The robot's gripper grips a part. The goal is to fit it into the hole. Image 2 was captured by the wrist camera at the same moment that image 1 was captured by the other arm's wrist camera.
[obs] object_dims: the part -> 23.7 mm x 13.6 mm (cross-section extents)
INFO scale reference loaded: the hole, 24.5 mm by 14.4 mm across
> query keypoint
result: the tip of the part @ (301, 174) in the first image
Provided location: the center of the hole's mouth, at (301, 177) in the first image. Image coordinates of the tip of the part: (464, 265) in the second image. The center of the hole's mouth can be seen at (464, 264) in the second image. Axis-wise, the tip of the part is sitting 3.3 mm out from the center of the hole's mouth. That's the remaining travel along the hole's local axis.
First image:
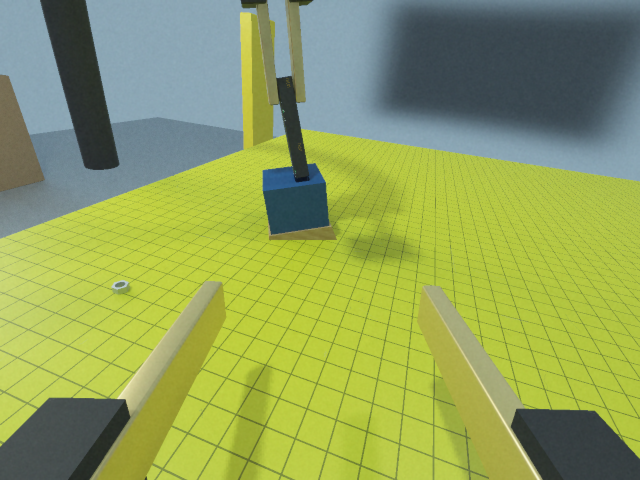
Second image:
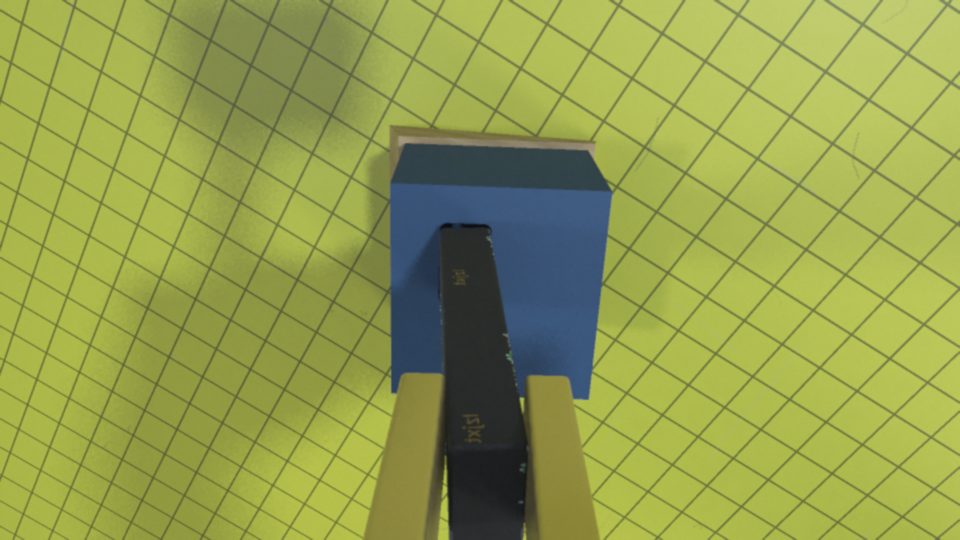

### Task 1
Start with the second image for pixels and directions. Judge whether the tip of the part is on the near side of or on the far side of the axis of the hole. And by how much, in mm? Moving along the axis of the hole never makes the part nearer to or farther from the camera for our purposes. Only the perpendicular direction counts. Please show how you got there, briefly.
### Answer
The second image: tip at (464, 265), hole at (464, 264)
The first image: tip at (301, 174), hole at (301, 177)
Let g be the gap along the axis, d the offset away from the second image's camera, and s the offset to the right in the second image
s ≈ 0.0 mm
In the second image it looks 0.4 mm out along the axis: 0.38 g + 0.93 d = 0.4
In the first image it looks 2.9 mm out along the axis: 0.95 g + 0.32 d - 0.02 s = 2.9
Solving: g = 3.4 mm, d = -0.9 mm
So: 0.9 mm to the near side

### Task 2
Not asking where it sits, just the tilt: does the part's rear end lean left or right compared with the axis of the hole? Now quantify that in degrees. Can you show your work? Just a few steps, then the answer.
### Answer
Tip at (464, 265)
50 mm back along its center line: (475, 372)
If it were straight, that would be at (461, 354)
The difference has a component of 14.5 px right
At about 4.62 px/mm, that's 14.5 / 4.62 = 3.1 mm
Its rear end leans asin(3.1 / 50) = 4° that way, so its tip points left
So: 4 deg right

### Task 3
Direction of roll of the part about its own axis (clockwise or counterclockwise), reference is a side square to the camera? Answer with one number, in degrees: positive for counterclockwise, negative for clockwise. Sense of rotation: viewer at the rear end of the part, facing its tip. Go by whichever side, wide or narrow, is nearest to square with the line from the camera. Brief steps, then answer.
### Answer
Across its tip, its midline runs from (442, 266) to (486, 265)
Square to the camera, that would run from (442, 268) to (486, 263)
So it's rolled about 6° clockwise
So: -6

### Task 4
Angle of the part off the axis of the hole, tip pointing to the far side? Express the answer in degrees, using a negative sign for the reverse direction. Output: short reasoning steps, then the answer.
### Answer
If it were straight, the part would be seen about 22° from end-on
It's seen about 28° from end-on
Its rear end leans 28 - 22 = 6° to the far side, so its tip points to the near side
So: -6

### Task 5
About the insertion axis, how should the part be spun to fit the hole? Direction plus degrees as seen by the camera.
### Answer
CW 2°
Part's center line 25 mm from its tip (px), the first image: (296, 149)
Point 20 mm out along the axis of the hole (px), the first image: (299, 158)
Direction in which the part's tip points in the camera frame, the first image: [0.16, 0.89, 0.43]
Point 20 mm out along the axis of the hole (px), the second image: (463, 294)
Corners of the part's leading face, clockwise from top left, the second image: (441, 229), (487, 228), (485, 300), (442, 301)
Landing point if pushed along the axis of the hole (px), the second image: (464, 261)
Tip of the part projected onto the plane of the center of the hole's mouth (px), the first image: (301, 177)
